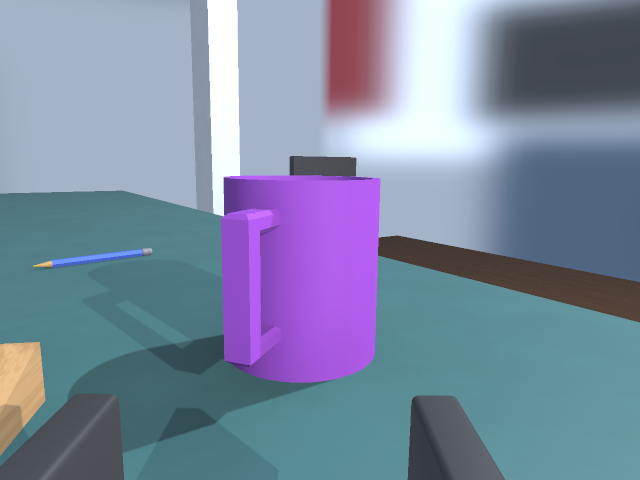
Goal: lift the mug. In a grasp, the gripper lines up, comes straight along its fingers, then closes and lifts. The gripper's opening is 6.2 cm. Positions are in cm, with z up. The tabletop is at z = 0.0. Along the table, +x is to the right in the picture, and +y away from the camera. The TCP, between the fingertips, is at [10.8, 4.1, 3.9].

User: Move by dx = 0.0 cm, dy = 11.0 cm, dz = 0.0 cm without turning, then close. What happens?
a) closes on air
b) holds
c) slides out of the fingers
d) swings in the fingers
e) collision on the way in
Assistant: b

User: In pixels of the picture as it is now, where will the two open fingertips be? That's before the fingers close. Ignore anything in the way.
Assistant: [227, 294] and [362, 295]
